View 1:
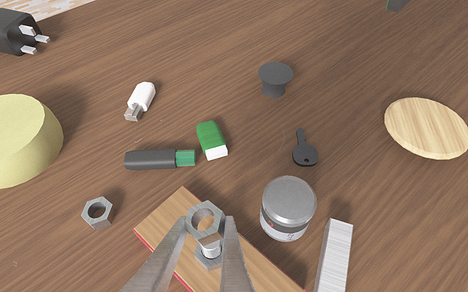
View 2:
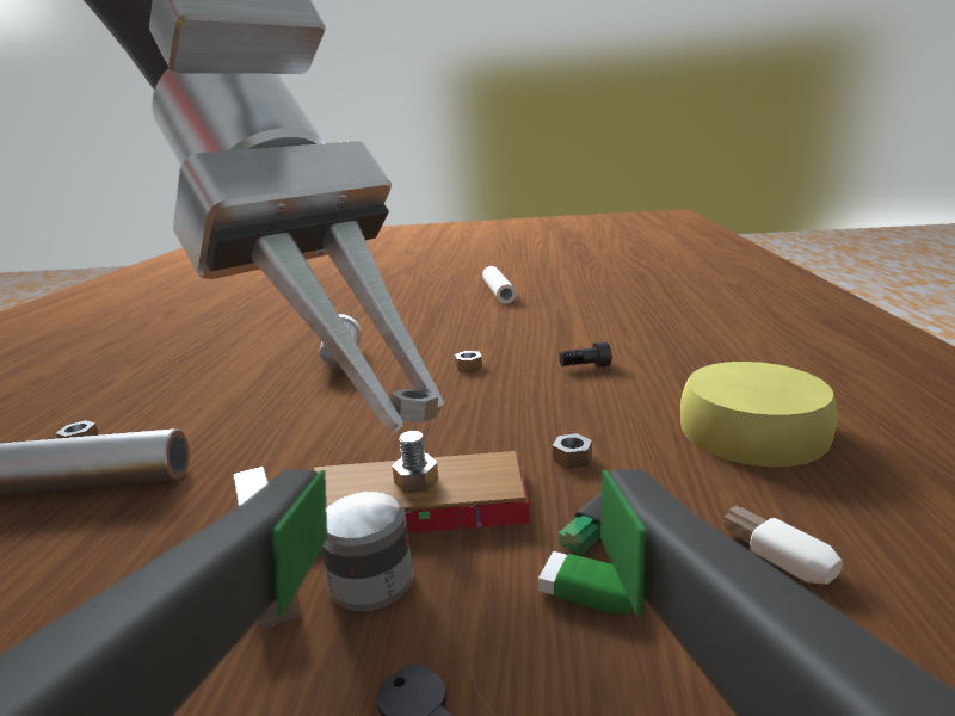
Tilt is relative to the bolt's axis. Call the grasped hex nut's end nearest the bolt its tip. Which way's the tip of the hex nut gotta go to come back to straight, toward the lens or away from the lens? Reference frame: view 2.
Away

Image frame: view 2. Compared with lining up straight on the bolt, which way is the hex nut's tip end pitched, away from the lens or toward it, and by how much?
Toward the lens, 8°

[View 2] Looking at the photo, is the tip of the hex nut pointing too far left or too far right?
It's pointing too far left.

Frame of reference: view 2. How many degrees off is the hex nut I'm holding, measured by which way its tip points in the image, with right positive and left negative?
-11°

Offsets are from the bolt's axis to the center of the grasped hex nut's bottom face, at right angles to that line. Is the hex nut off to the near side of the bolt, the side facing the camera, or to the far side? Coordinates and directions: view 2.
near

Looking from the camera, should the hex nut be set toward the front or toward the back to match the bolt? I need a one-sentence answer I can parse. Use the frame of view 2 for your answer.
It should be set toward the back.

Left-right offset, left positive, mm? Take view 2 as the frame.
-2.0 mm

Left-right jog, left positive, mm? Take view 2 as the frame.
2.0 mm

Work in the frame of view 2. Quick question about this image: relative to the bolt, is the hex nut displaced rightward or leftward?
It's displaced rightward.
